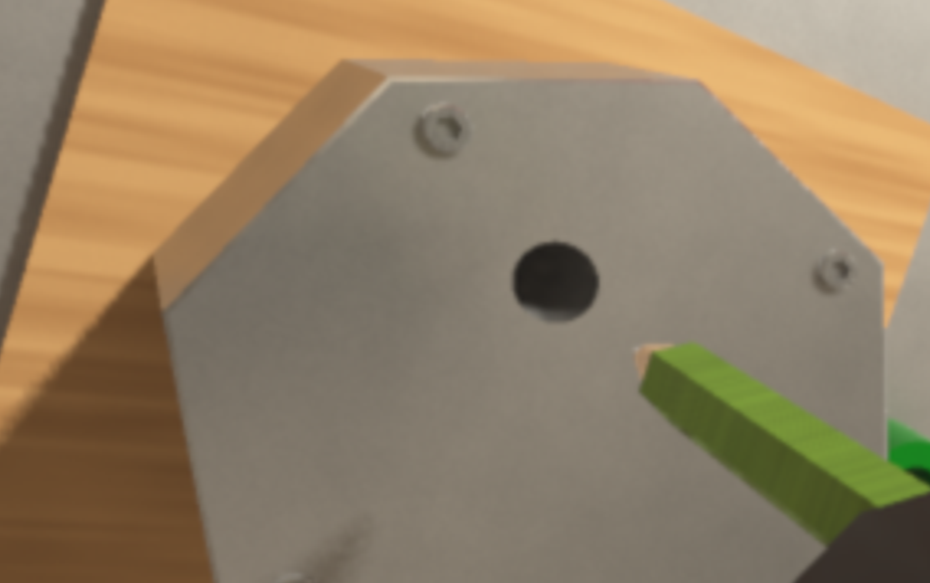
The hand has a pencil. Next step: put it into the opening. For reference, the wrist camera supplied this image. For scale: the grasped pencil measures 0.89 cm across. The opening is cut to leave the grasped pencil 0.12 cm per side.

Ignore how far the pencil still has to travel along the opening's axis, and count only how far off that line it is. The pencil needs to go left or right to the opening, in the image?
Right
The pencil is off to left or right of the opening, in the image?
Left
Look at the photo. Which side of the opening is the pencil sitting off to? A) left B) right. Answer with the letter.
A
